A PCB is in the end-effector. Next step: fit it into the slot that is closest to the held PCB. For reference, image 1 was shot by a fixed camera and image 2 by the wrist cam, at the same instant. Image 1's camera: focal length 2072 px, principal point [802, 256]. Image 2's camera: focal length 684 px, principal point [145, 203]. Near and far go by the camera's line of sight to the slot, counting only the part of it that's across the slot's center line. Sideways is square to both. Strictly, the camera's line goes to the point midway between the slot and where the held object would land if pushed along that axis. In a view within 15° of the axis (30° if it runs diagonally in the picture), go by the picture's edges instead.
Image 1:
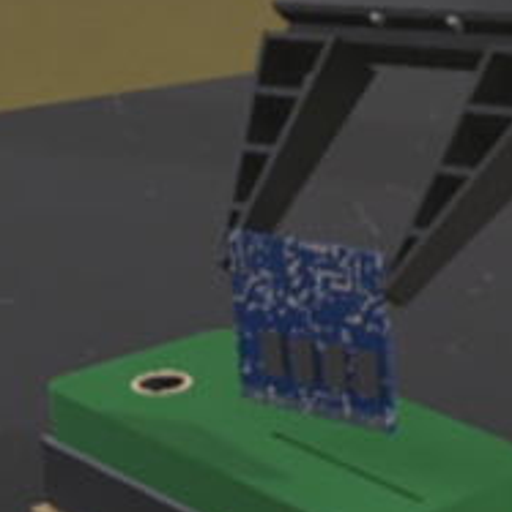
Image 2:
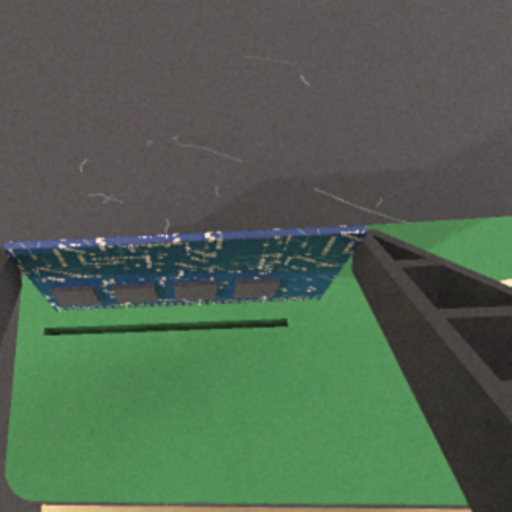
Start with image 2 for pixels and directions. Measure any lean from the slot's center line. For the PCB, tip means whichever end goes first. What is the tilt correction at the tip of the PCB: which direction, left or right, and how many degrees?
Right, 5°
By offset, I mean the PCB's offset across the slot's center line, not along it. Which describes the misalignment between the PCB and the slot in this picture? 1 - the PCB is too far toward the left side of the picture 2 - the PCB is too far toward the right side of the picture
2
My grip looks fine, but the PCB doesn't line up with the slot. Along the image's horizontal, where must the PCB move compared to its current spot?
To the left of it.
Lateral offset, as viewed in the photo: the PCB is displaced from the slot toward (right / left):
Right
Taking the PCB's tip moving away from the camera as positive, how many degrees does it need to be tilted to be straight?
-6°
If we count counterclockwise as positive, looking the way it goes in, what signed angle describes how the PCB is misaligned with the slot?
2°
